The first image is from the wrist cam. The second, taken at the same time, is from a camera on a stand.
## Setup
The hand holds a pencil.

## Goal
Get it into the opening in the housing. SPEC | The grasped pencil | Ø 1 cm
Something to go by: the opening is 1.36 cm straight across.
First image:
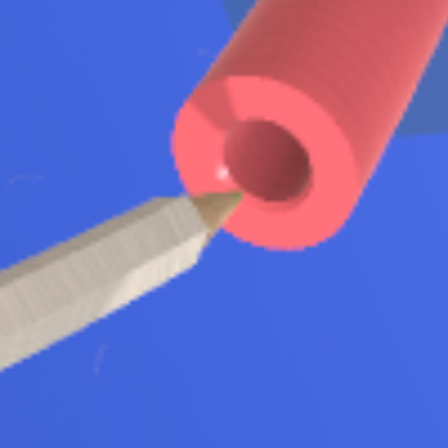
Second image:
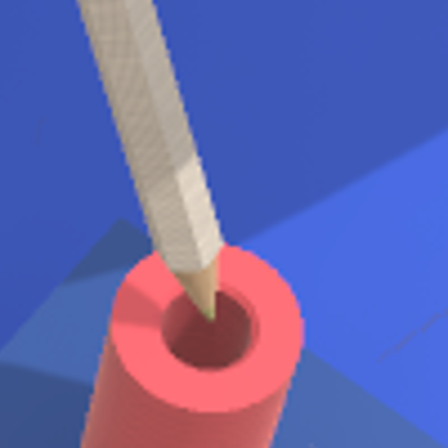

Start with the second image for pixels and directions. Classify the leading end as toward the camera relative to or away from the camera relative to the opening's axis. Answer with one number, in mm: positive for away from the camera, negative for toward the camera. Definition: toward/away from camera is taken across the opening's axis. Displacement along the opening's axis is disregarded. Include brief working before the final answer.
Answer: The second image: leading end at x=210, y=318, opening at x=207, y=325
The first image: leading end at x=241, y=194, opening at x=262, y=165
Let g be the gap along the axis, d the offset away from the second image's camera, and s the offset to the right in the second image
s ≈ 0.2 mm
In the second image it looks 1.2 mm out along the axis: 0.46 g + 0.89 d = 1.2
In the first image it looks 4.6 mm out along the axis: 0.69 g - 0.67 d + 0.29 s = 4.6
Solving: g = 5.3 mm, d = -1.4 mm
Final answer: -1.4

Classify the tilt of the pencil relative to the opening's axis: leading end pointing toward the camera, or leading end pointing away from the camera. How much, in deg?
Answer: Toward, 7°

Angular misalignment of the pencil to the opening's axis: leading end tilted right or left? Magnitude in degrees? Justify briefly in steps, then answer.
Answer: Leading end at x=210, y=318
50 mm back along its center line: x=144, y=98
If it were straight, that would be at x=256, y=153
The difference has a component of 123.3 px left
At about 7.32 px/mm, that's 123.3 / 7.32 = 16.8 mm
Its rear end leans asin(16.8 / 50) = 20° that way, so its leading end points right
Final answer: Right, 20°

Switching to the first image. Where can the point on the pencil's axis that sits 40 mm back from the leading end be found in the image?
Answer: x=65, y=287

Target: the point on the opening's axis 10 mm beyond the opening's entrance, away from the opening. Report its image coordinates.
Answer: x=233, y=211

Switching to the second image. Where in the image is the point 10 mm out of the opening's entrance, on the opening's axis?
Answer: x=215, y=295

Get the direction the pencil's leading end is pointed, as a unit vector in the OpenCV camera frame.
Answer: [0.29, 0.61, 0.74]

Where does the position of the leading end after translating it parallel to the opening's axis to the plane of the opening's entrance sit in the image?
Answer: x=206, y=334

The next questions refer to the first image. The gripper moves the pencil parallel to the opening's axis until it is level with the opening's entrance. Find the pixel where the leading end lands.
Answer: x=256, y=170
